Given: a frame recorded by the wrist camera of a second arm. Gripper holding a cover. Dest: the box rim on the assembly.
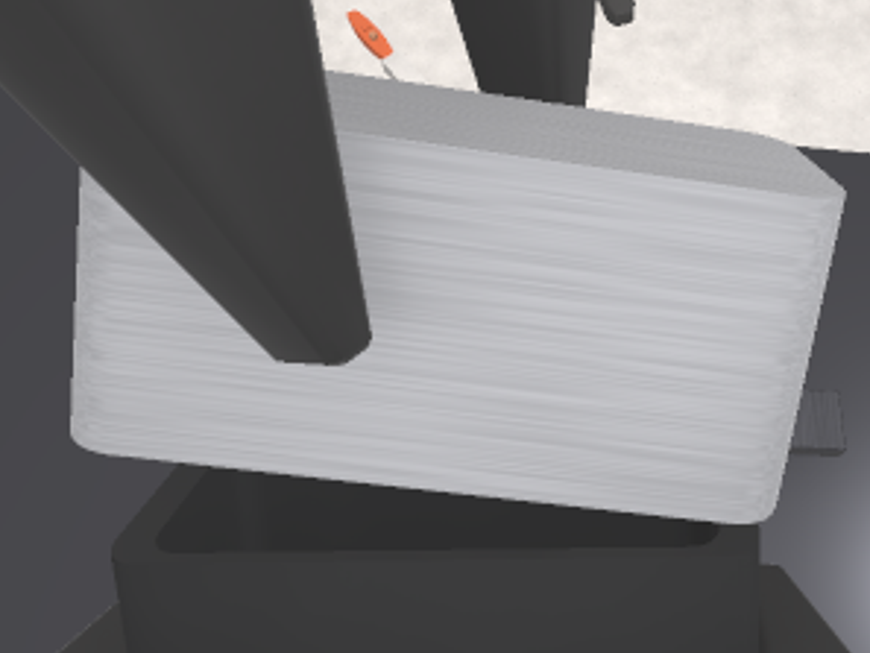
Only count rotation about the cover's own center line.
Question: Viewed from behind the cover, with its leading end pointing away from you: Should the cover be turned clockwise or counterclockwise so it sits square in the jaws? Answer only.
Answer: Clockwise
